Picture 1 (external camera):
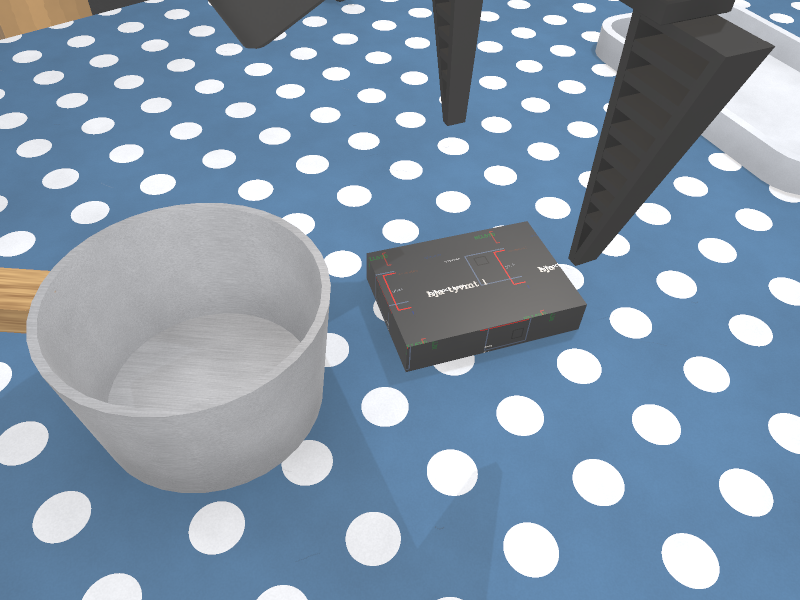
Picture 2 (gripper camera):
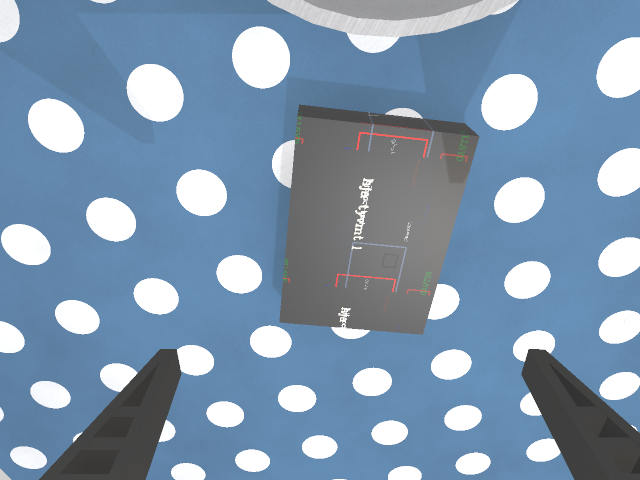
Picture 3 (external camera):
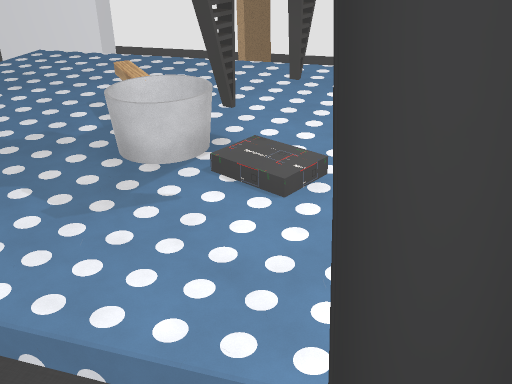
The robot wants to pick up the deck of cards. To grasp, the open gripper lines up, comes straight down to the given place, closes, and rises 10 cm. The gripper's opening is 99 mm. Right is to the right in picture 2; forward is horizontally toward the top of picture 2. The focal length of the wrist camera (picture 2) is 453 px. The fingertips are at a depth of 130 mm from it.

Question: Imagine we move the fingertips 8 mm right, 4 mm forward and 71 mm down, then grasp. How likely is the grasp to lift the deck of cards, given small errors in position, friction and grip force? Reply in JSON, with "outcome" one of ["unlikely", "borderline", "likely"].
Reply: {"outcome": "likely"}

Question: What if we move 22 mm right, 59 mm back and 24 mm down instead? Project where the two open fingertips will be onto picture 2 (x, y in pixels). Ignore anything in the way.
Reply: [274, 430] and [524, 430]

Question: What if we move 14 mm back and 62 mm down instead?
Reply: [223, 281] and [459, 281]

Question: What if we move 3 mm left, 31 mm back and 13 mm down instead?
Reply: [194, 403] and [481, 403]

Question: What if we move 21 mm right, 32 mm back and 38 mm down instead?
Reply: [272, 352] and [522, 353]
